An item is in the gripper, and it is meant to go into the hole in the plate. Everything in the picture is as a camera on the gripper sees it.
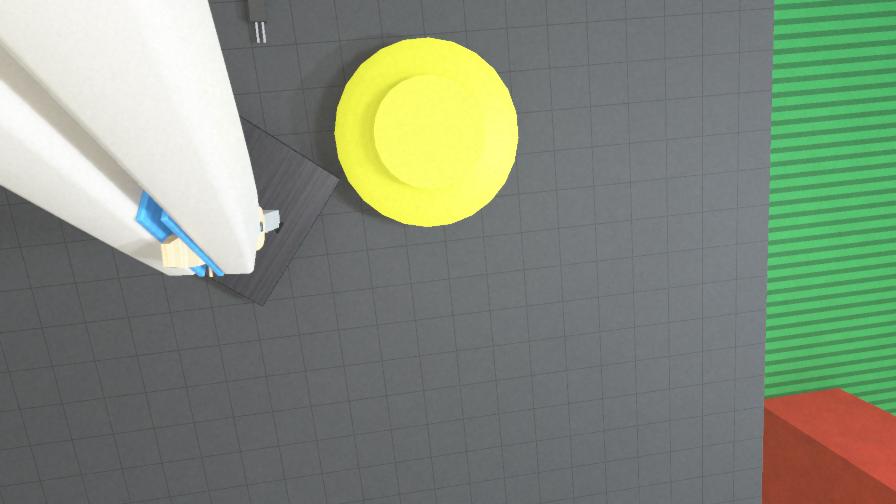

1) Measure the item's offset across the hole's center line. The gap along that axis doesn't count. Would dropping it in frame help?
Yes
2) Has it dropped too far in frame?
No
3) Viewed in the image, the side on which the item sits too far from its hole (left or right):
Right
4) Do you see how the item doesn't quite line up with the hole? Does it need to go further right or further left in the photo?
It needs to go further left.
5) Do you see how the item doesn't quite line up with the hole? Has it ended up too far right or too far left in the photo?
It's ended up too far right.
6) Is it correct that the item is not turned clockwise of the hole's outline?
Yes
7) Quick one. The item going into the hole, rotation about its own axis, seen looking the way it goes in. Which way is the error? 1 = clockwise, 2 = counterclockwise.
2
